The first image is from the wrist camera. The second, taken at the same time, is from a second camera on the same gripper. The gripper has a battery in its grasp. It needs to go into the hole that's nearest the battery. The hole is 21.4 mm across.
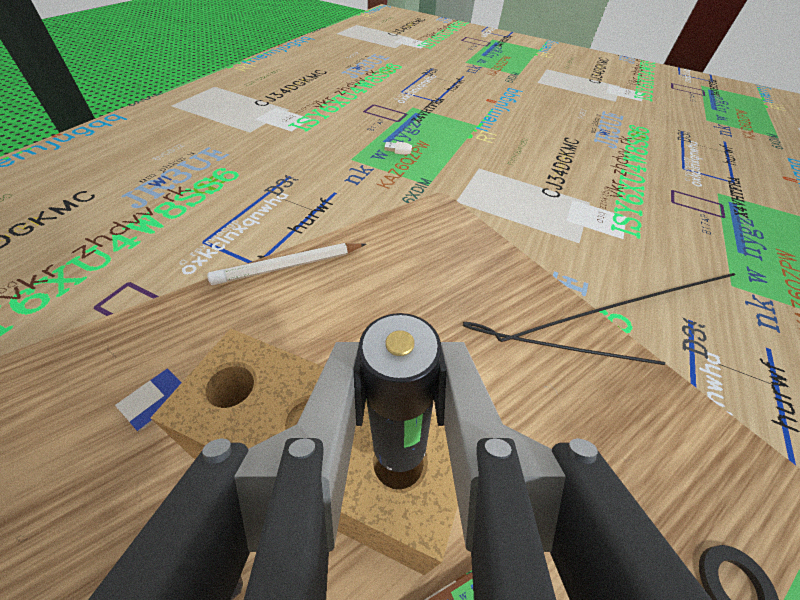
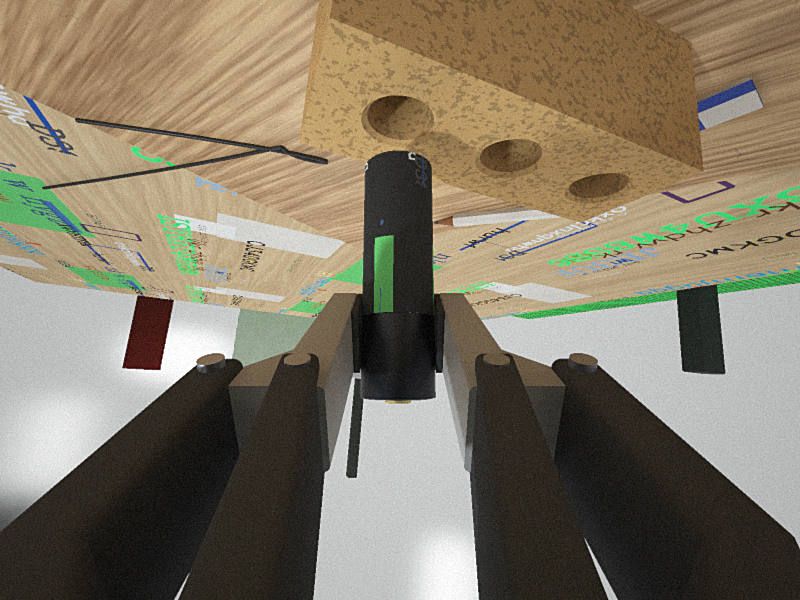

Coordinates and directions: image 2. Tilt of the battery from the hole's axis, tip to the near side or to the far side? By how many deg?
0°
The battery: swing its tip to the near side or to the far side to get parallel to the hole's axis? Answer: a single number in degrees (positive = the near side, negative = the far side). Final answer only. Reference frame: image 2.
0
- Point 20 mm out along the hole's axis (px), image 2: (395, 181)
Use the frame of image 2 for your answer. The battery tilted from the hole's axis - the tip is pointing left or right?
Left
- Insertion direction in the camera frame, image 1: [-0.07, 0.65, 0.76]
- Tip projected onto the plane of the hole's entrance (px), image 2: (401, 127)
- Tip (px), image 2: (398, 168)
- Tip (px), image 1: (399, 444)
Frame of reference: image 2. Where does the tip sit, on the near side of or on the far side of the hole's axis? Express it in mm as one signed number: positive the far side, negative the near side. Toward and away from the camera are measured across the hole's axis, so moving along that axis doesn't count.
1.8
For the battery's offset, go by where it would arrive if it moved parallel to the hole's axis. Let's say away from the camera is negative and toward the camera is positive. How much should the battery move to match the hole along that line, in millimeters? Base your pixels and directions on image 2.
+1.8 mm
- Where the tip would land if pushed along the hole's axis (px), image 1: (397, 456)
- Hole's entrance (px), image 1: (398, 460)
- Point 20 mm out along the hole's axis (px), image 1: (402, 443)
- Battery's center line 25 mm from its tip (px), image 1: (399, 417)
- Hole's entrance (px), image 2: (400, 123)
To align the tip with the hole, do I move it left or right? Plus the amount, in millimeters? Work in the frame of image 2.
0.5 mm left
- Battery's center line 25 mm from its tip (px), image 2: (398, 244)
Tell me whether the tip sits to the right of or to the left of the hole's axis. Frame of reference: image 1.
Left
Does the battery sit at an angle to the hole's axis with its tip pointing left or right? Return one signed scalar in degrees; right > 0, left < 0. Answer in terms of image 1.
4
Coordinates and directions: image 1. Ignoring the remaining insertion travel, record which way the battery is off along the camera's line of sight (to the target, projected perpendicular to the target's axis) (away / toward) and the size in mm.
Away, 1.7 mm
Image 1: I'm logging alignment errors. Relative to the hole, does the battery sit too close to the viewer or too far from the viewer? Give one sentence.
It sits too far from the viewer.
